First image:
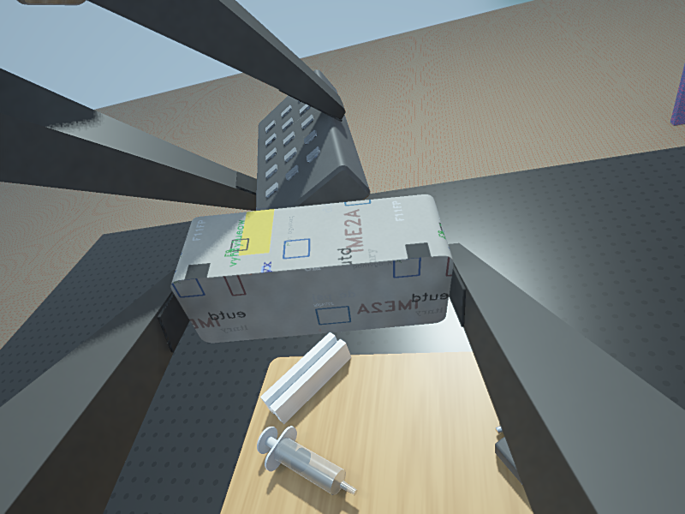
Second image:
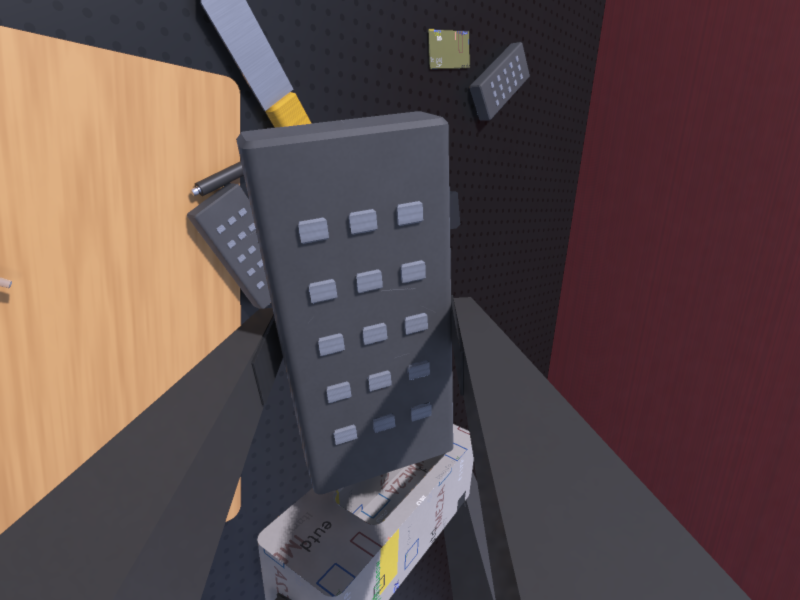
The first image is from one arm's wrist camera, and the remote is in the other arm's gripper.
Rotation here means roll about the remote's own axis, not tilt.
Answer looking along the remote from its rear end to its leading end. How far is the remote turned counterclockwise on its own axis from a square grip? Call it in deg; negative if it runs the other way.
21
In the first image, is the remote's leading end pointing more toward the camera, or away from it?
Toward
